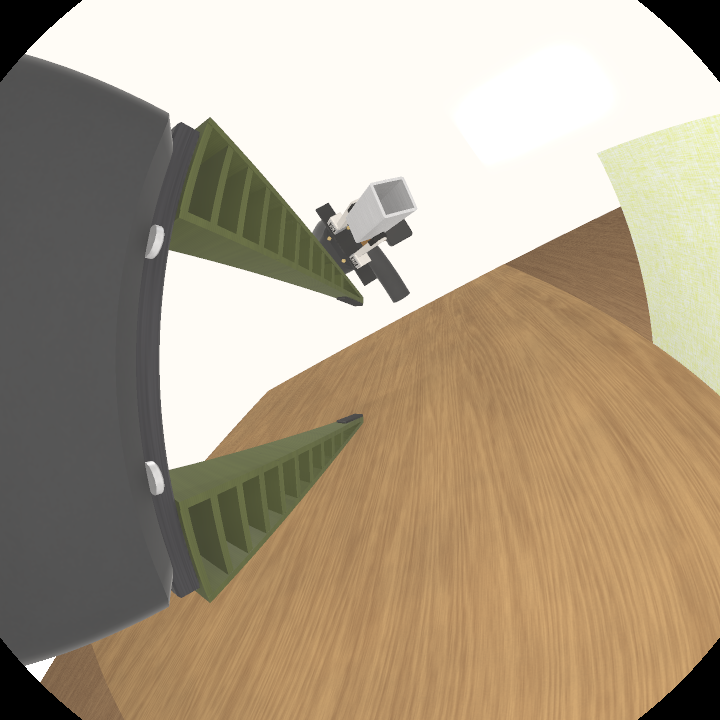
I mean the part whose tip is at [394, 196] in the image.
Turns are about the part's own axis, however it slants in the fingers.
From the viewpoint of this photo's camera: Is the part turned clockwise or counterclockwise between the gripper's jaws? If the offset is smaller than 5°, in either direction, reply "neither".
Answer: clockwise
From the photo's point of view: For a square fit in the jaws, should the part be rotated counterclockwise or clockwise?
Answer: counterclockwise
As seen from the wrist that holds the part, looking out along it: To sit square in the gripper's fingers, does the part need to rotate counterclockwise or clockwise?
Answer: clockwise
